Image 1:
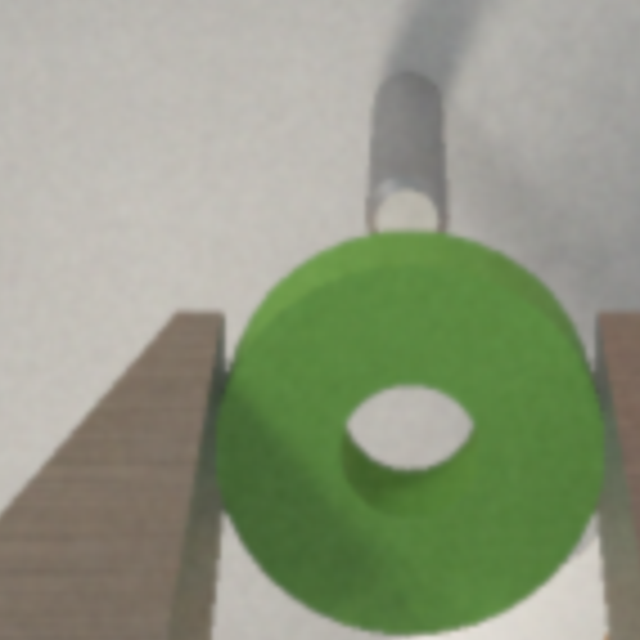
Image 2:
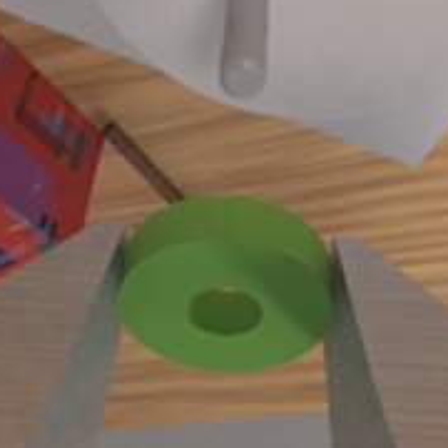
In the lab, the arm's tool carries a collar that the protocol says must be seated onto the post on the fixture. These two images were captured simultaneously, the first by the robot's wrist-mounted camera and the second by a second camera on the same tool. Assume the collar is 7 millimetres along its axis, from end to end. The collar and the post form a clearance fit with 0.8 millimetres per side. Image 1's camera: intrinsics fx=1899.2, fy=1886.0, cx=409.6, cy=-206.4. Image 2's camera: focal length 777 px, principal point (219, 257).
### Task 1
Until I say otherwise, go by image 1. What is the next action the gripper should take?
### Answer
It's lined up and straight, so push it straight on.
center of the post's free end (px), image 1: (407, 220)
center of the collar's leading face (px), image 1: (410, 406)
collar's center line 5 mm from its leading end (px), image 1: (410, 437)
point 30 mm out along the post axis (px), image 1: (406, 350)
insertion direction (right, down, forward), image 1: [0.00, -0.11, 0.99]
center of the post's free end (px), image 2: (242, 83)
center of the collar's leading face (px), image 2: (227, 267)
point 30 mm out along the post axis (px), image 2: (233, 213)
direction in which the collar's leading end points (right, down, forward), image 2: [0.06, -0.74, 0.67]
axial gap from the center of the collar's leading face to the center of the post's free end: 39.9 mm
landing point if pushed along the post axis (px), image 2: (240, 82)
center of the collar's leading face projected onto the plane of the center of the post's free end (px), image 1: (410, 221)
